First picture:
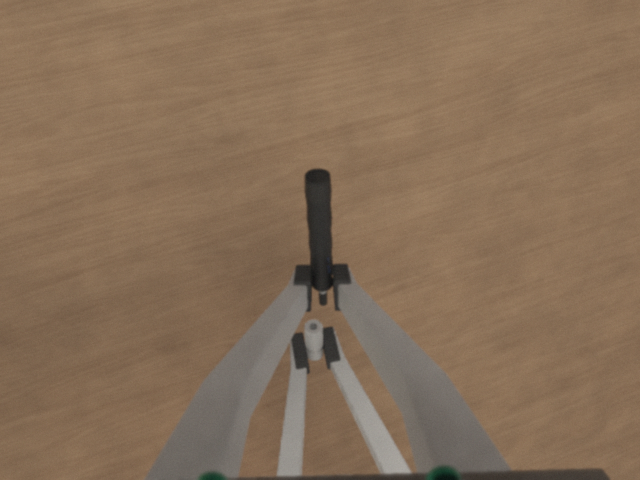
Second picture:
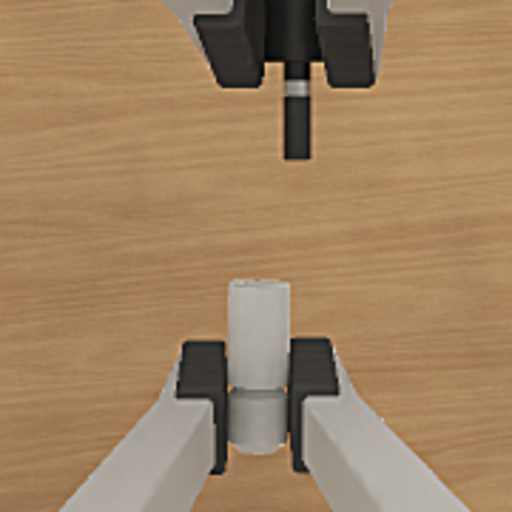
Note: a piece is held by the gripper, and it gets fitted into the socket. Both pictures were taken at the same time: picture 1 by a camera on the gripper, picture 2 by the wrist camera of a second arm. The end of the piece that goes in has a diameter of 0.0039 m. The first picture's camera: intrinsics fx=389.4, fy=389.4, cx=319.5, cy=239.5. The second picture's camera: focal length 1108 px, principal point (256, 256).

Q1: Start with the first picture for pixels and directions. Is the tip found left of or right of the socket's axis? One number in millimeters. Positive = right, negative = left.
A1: 5
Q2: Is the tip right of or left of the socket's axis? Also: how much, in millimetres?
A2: right, 5 mm
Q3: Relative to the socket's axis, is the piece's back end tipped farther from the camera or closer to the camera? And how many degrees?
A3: closer, 3°
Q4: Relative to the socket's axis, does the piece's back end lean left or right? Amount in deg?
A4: left, 1°
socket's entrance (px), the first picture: (313, 326)
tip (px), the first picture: (323, 302)
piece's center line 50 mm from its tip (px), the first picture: (319, 217)
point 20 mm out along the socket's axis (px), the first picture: (311, 299)
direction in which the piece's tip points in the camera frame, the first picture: [0.03, 0.72, 0.70]
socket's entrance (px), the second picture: (259, 282)
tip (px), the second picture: (297, 159)
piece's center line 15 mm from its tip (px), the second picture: (297, 50)
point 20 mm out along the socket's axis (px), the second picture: (261, 139)
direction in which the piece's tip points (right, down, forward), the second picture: [0.01, 0.99, 0.12]
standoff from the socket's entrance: 17 mm
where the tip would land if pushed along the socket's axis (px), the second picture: (295, 283)
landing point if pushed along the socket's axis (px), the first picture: (323, 326)
